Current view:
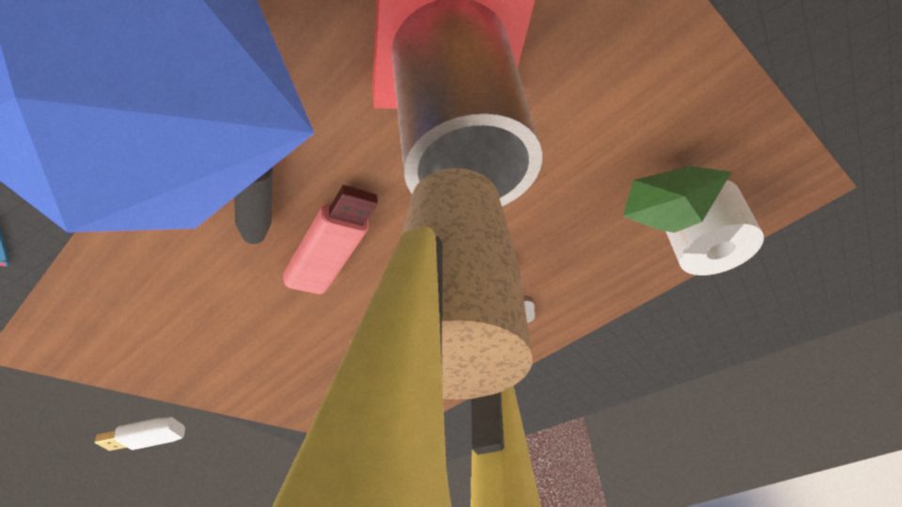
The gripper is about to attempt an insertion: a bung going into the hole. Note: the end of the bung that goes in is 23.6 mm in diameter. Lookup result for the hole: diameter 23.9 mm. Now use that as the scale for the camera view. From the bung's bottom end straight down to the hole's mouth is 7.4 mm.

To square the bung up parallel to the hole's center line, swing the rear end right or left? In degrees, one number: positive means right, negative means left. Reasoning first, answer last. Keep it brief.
Leading end at (455, 201)
30 mm back along its center line: (456, 321)
If it were straight, that would be at (476, 325)
The difference has a component of 18.1 px left
At about 5.66 px/mm, that's 18.1 / 5.66 = 3.2 mm
Its rear end leans asin(3.2 / 30) = 6° that way, so its leading end points right
Final answer: 6
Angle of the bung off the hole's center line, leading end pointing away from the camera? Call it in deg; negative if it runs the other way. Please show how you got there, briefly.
If it were straight, the bung would be seen about 48° from end-on
It's seen about 45° from end-on
Its rear end leans 48 - 45 = 3° toward the camera, so its leading end points away from the camera
Final answer: 3
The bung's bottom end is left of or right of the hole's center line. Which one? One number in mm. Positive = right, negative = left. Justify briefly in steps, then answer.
Leading end at (455, 201), hole at (473, 168)
Gap along the axis ≈ 7.4 mm
Pushed straight in, it lands at (450, 175)
Its miss has a component of 23.5 px left
Scale that way ≈ 4.72 px/mm
Offset = 23.5 / 4.72 = 5.0 mm
Final answer: -5.0
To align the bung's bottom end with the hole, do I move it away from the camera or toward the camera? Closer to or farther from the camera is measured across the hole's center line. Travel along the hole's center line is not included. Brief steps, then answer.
Leading end at (455, 201), hole at (473, 168)
Gap along the axis ≈ 7.4 mm
Pushed straight in, it lands at (450, 175)
Its miss has a component of 2.7 px away from the camera
Scale that way ≈ 3.3 px/mm
Offset = 2.7 / 3.3 = 0.8 mm
Final answer: Toward
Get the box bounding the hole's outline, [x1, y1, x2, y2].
[417, 125, 528, 206]
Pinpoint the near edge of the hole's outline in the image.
(466, 126)
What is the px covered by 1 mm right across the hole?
4.7
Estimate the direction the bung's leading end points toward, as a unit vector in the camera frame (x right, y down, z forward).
[0.00, -0.76, 0.65]
